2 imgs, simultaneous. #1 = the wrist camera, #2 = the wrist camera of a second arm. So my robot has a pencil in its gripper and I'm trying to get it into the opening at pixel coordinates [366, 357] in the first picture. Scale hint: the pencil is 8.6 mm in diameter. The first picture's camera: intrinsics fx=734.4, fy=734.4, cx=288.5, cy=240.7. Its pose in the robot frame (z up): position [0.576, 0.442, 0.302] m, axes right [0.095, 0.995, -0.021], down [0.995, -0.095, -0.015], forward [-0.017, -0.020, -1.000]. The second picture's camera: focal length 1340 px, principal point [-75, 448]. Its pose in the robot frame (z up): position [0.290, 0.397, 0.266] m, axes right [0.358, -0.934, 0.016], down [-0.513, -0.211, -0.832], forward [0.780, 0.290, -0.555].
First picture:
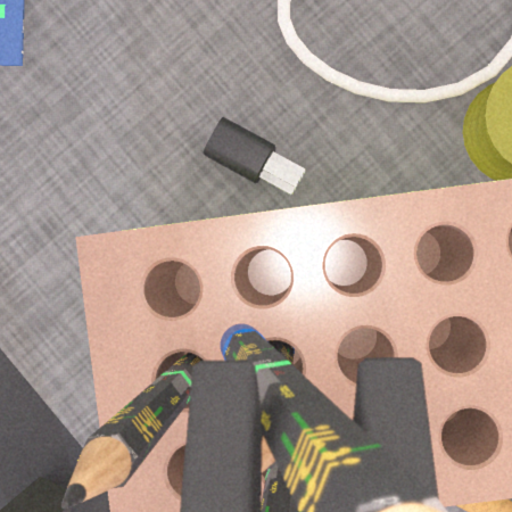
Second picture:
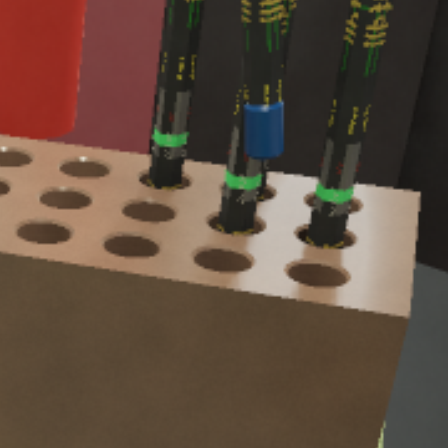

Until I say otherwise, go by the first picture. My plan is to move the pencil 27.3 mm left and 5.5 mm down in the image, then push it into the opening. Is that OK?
No. That move goes the wrong way. Swing the pencil's back end 10° left, pivoting on its leading end. Move the pencil 27.3 mm right and 5.5 mm down in the image. Then guide it straight in.

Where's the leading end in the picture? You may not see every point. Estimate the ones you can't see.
[240, 344]

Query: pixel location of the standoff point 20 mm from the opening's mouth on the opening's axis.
[374, 371]

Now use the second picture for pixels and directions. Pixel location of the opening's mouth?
[149, 209]

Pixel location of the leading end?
[264, 155]

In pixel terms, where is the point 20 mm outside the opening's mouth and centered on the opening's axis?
[158, 132]

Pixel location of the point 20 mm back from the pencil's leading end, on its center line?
[263, 68]

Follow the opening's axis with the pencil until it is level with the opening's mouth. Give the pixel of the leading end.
[250, 240]

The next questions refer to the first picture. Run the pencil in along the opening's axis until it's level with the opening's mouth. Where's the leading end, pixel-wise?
[248, 332]

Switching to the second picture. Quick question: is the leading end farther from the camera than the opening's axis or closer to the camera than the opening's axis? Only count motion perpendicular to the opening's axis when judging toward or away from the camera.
Closer

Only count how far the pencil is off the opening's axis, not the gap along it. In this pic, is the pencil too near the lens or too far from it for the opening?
Too near

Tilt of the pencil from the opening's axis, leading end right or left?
Right
